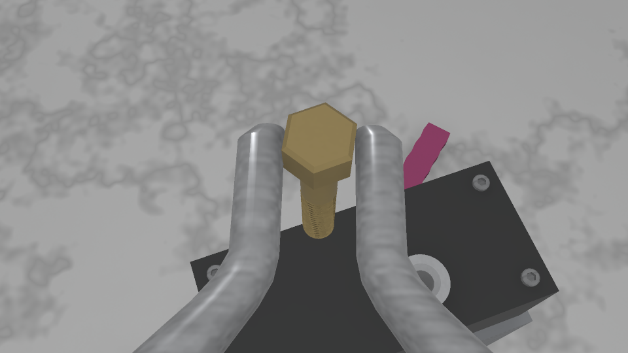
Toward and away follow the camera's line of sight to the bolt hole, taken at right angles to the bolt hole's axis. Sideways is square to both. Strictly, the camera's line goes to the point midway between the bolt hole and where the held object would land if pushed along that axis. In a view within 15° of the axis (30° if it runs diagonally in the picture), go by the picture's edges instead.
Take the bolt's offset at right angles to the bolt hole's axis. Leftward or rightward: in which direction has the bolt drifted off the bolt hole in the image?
Leftward
